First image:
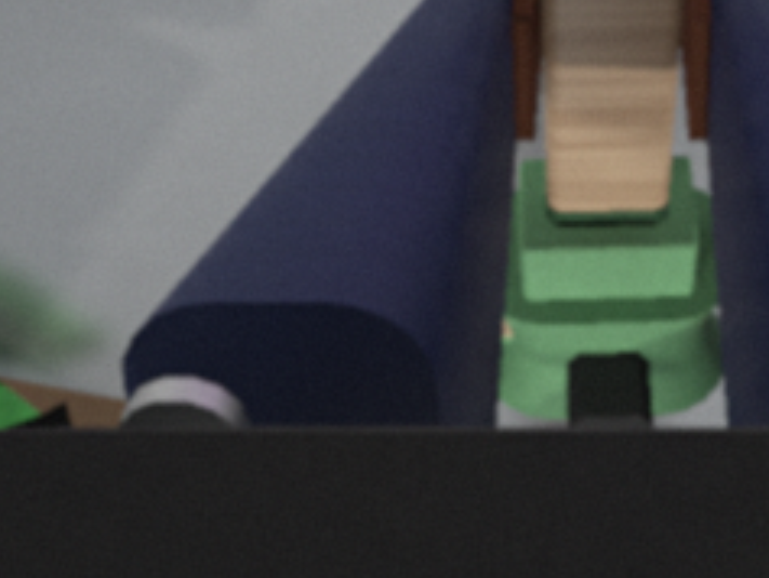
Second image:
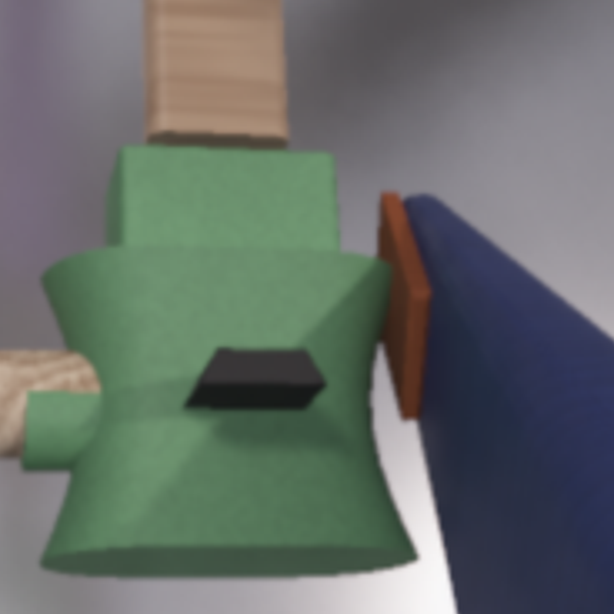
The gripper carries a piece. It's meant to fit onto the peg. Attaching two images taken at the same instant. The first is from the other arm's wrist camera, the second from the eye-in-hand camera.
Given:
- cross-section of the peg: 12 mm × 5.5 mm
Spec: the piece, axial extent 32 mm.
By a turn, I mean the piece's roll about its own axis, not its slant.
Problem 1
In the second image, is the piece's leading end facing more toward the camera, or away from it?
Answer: Away
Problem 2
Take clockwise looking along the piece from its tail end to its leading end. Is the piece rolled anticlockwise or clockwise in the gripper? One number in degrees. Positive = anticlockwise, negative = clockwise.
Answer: -9
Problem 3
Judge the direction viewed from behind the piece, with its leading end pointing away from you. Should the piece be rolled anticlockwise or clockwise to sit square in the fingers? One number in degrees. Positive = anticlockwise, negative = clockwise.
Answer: 9
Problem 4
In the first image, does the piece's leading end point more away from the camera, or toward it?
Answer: Toward
